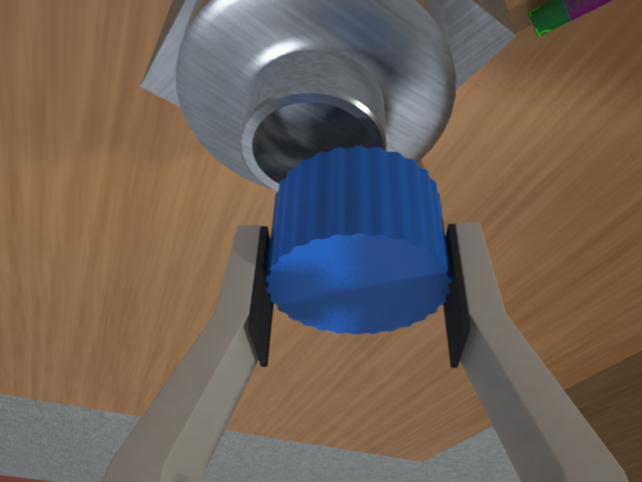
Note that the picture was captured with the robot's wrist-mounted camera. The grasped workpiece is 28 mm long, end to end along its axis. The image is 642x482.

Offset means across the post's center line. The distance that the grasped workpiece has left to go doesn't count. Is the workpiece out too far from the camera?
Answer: Yes
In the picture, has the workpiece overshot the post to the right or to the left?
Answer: It has overshot to the right.
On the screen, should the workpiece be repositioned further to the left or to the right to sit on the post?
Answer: It should be repositioned further to the left.
